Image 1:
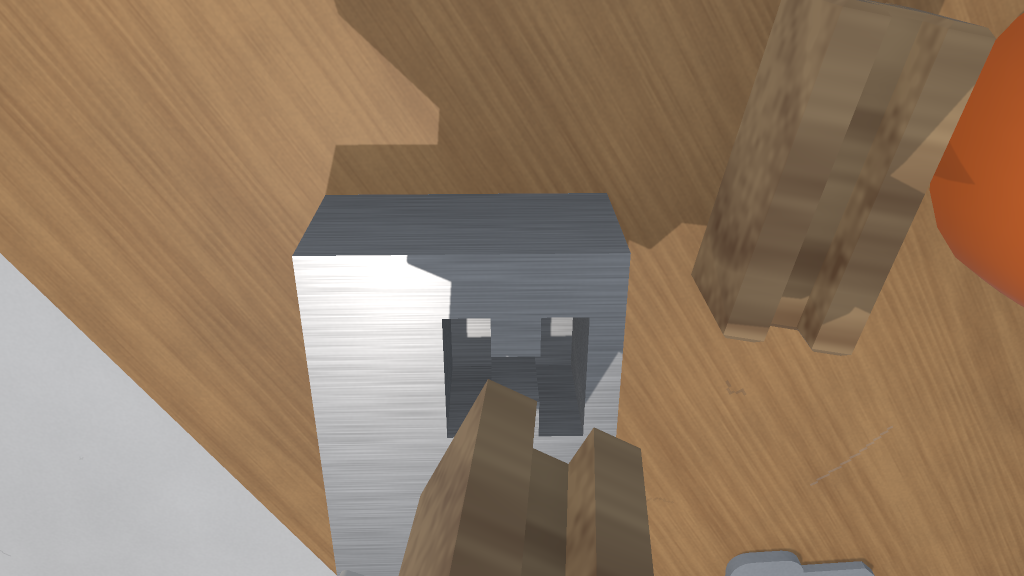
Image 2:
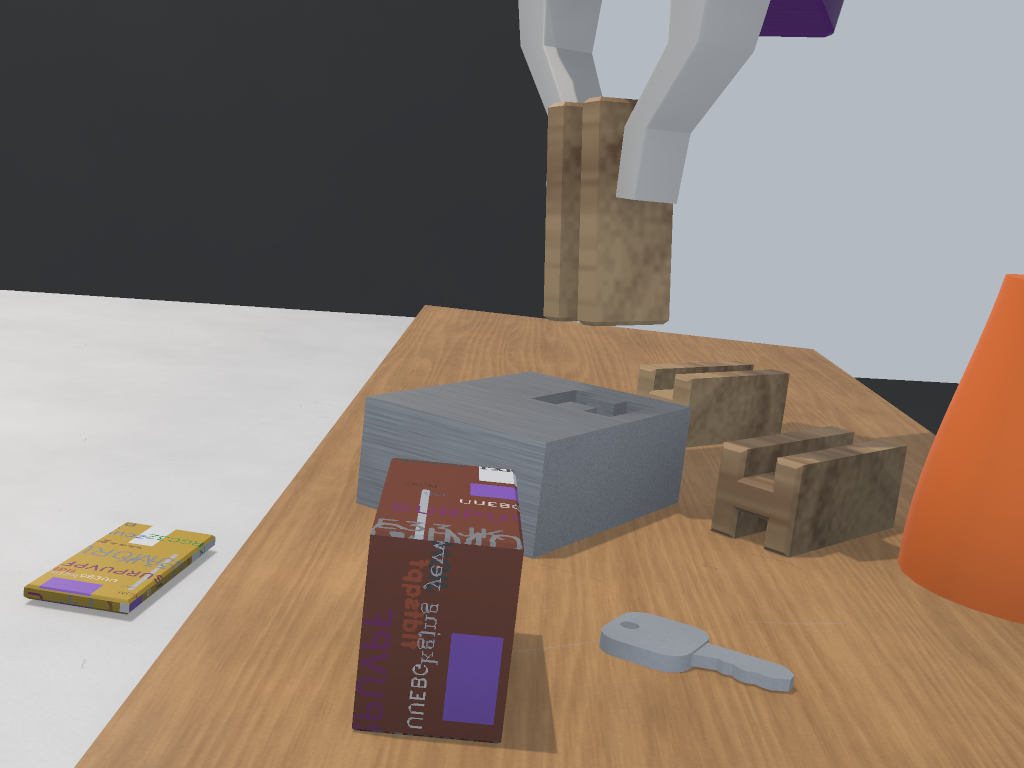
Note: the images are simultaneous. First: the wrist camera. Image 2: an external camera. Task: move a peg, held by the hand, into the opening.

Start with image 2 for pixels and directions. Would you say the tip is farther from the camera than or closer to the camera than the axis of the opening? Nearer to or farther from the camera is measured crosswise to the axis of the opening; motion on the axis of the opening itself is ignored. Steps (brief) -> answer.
Image 2: tip at x=605, y=322, opening at x=592, y=402
Image 1: tip at x=527, y=467, opening at x=515, y=379
Let g be the gap along the axis, d the offset away from image 2's camera, and s the offset to the right in image 2
s ≈ 0.8 mm
In image 2 it looks 22.8 mm out along the axis: 0.98 g + 0.19 d = 22.8
In image 1 it looks 13.5 mm out along the axis: 0.56 g - 0.75 d - 0.36 s = 13.5
Solving: g = 23.4 mm, d = -0.9 mm
Answer: closer

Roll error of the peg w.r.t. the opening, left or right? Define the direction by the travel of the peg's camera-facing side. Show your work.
Across its tip, its midline runs from x=571, y=323 to x=638, y=321
Matched to the opening, that would run from x=585, y=324 to x=624, y=320
So it's rolled about 26° left
Answer: left

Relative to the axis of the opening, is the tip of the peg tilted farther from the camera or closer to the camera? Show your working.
If it were straight, the peg would be seen about 83° from end-on
It's seen about 86° from end-on
Its back end leans 86 - 83 = 3° farther from the camera, so its tip points closer to the camera
Answer: closer

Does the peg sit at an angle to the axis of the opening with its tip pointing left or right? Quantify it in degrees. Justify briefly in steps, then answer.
Tip at x=605, y=322
50 mm back along its center line: x=610, y=141
If it were straight, that would be at x=628, y=142
The difference has a component of 17.7 px left
At about 3.65 px/mm, that's 17.7 / 3.65 = 4.8 mm
Its back end leans asin(4.8 / 50) = 6° that way, so its tip points right
Answer: 6° right

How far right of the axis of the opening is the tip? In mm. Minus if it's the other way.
0.8

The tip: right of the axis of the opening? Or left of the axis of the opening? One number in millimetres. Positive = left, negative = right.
-0.8
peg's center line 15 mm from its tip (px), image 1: x=520, y=539
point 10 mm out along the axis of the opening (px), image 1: x=517, y=412
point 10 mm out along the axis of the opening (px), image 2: x=596, y=368
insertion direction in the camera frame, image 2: [-0.11, 0.98, 0.18]
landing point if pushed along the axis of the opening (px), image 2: x=595, y=403
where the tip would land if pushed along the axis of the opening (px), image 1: x=521, y=382

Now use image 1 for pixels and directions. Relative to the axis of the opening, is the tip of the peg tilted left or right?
right
